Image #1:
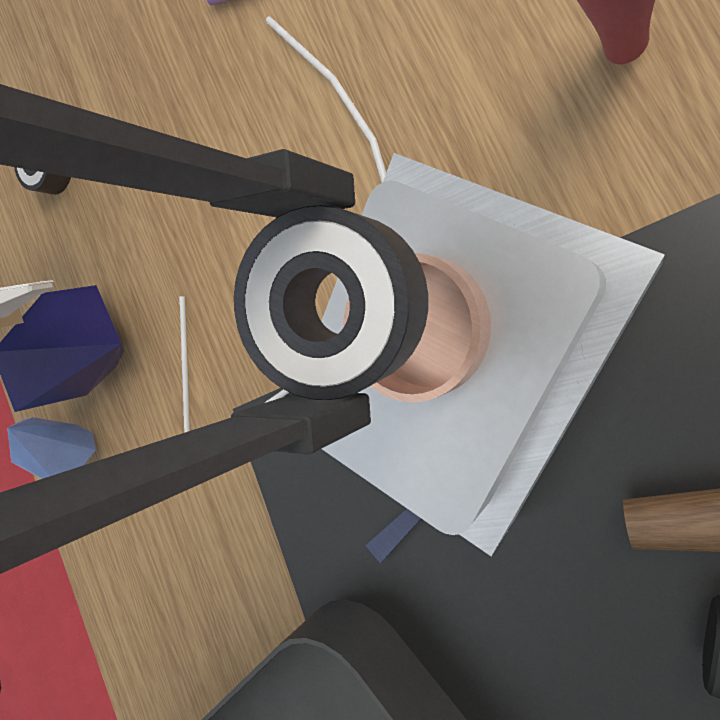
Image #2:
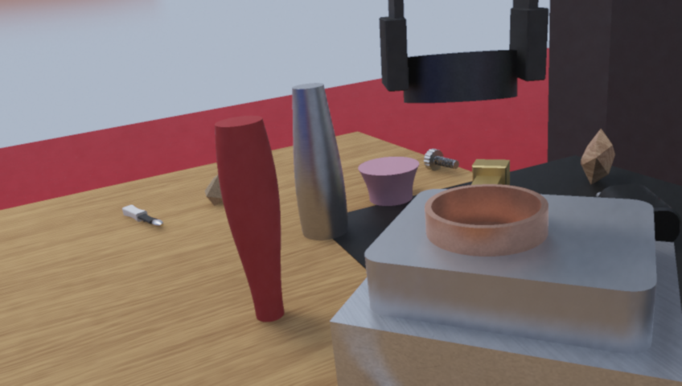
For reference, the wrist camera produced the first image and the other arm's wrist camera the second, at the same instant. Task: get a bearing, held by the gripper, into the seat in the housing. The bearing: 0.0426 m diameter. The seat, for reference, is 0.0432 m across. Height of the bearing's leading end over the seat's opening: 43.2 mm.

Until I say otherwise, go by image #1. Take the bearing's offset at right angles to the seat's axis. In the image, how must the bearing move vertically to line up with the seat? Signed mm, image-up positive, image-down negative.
-8 mm

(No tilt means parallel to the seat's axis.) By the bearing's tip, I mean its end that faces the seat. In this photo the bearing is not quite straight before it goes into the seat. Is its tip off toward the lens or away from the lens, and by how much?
Away from the lens, 8°

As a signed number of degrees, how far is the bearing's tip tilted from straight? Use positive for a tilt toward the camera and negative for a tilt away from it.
-8°

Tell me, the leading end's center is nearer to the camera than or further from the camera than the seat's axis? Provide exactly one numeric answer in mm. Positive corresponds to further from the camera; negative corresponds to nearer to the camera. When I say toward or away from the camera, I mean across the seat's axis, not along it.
-3

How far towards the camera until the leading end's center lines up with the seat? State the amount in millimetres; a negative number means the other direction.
-3
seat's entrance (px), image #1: (407, 328)
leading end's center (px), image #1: (344, 302)
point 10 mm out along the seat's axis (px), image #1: (393, 329)
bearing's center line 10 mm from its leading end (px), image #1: (328, 304)
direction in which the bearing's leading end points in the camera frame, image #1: [0.36, -0.14, 0.92]
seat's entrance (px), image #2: (485, 204)
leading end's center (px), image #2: (459, 99)
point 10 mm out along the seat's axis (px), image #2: (484, 180)
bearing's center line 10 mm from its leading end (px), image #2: (458, 72)
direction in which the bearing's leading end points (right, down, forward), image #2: [0.06, 0.98, 0.19]
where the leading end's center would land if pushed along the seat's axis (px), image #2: (463, 204)
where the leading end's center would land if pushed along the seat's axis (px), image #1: (413, 302)
